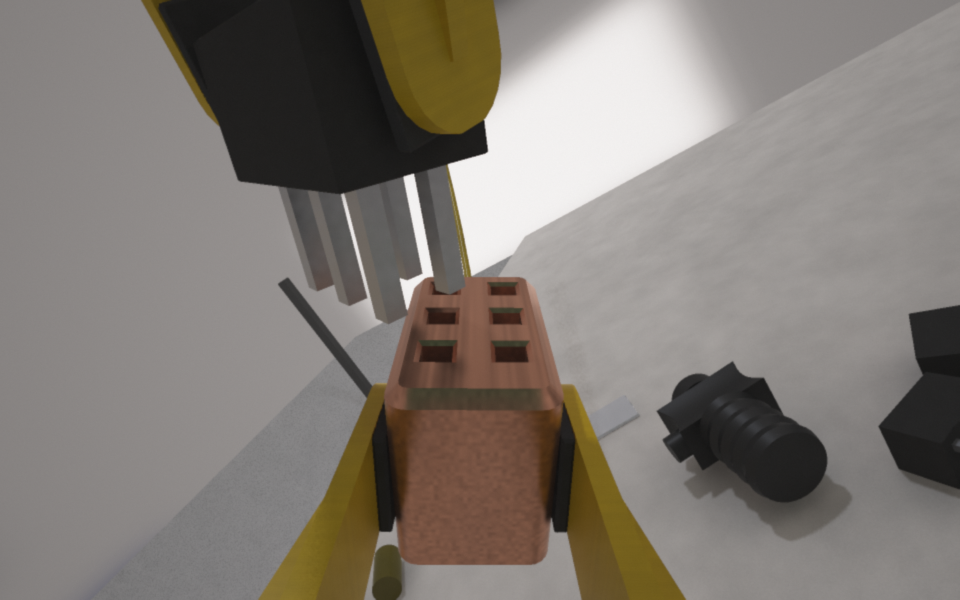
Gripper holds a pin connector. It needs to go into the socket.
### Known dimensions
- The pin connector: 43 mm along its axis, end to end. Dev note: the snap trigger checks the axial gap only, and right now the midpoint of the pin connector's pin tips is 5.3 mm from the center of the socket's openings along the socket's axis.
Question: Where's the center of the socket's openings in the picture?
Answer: (474, 315)

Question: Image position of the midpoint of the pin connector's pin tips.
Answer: (382, 287)

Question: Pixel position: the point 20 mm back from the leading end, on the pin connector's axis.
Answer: (355, 174)

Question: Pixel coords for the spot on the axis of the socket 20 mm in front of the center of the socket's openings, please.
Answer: (474, 208)

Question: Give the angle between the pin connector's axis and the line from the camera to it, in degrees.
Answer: 69

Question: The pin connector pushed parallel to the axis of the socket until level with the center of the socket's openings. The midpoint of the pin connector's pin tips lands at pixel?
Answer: (384, 313)

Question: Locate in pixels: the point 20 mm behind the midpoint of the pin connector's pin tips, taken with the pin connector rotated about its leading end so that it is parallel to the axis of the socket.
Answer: (372, 173)

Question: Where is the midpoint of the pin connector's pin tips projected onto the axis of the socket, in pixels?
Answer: (474, 289)

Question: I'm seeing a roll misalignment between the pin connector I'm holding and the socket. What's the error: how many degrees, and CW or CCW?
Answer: 43° CCW

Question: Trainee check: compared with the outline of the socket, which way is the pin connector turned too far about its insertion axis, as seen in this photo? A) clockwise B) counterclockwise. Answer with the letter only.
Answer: B

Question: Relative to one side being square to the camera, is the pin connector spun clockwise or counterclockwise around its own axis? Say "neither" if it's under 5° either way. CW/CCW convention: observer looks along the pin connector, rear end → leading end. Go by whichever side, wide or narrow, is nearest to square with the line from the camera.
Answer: counterclockwise

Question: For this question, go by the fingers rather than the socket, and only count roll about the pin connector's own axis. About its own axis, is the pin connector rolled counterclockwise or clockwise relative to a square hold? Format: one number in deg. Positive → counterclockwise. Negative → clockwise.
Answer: -9

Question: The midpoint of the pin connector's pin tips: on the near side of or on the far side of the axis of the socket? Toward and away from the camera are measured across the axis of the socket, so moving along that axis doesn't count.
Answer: far side

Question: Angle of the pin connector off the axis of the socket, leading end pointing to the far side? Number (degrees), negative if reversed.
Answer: -2

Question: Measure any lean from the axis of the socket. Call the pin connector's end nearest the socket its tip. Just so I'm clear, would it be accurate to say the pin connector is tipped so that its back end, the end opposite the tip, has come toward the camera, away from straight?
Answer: No

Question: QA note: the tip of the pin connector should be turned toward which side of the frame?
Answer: Left

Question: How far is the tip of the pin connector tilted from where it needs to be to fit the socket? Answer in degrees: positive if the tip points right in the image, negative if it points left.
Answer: +8°
